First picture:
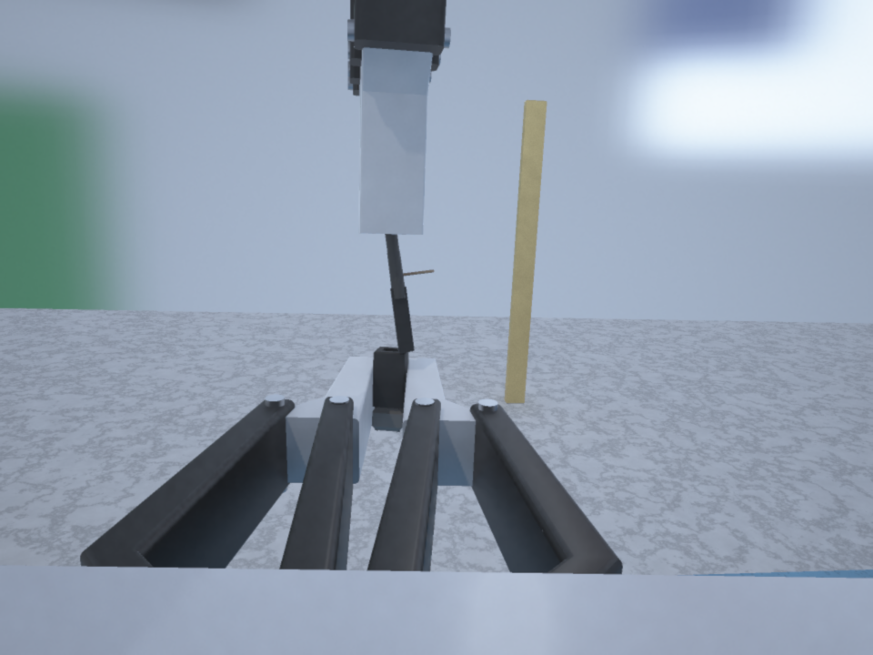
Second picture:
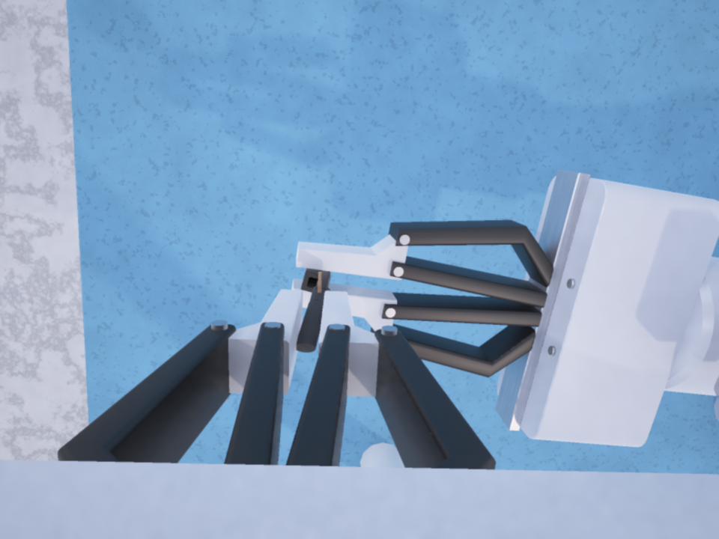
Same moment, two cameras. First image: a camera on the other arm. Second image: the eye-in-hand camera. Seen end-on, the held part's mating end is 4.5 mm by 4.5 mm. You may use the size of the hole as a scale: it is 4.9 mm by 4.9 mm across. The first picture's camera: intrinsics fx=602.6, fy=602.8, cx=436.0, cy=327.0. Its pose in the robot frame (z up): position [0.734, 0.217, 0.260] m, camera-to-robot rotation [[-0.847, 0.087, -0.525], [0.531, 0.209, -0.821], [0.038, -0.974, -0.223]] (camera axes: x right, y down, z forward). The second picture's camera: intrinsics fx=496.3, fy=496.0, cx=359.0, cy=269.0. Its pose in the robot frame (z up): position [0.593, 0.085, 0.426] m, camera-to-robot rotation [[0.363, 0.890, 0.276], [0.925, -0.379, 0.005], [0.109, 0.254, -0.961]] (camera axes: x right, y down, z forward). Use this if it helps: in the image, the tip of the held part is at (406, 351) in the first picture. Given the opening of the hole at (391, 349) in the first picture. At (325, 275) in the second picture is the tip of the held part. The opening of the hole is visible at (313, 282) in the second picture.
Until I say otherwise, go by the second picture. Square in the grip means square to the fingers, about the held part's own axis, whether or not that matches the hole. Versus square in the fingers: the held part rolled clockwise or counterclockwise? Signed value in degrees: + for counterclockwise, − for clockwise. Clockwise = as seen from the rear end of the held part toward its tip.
0

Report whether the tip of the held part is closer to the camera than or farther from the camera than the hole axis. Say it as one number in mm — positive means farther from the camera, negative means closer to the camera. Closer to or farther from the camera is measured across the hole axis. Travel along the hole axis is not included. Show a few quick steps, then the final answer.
The second picture: tip at (325, 275), hole at (313, 282)
The first picture: tip at (406, 351), hole at (391, 349)
Let g be the gap along the axis, d the offset away from the second picture's camera, and s the offset to the right in the second picture
s ≈ 4.9 mm
In the second picture it looks -4.4 mm out along the axis: 0.27 g + 0.96 d - 0.04 s = -4.4
In the first picture it looks -0.4 mm out along the axis: 0.98 g + 0.01 d - 0.19 s = -0.4
Solving: g = 0.6 mm, d = -4.5 mm
Answer: -4.5

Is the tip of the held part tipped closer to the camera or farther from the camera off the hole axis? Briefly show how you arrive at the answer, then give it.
If it were straight, the held part would be seen about 15° from end-on
It's seen about 24° from end-on
Its rear end leans 24 - 15 = 9° farther from the camera, so its tip points closer to the camera
Answer: closer

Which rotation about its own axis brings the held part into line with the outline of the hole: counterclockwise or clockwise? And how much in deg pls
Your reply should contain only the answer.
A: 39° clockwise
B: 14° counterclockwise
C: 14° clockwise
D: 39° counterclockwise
C

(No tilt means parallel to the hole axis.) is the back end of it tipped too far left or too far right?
left

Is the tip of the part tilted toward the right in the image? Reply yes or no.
yes

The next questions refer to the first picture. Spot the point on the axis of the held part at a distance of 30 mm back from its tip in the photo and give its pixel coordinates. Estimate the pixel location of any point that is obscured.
(392, 246)

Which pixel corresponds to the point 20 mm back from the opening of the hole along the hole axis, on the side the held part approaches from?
(393, 281)

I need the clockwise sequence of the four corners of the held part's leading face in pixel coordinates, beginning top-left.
(398, 351), (413, 349), (414, 351), (399, 353)

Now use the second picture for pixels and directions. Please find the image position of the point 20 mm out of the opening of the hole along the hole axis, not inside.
(310, 296)

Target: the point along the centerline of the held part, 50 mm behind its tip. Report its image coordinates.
(309, 331)

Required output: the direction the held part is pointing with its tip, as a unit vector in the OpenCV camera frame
[0.05, -0.38, 0.92]

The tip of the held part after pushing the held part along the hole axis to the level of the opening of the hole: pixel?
(325, 274)

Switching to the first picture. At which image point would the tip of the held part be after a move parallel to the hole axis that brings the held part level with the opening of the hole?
(406, 353)

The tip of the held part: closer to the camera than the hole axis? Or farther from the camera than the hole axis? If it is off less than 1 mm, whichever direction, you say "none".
closer
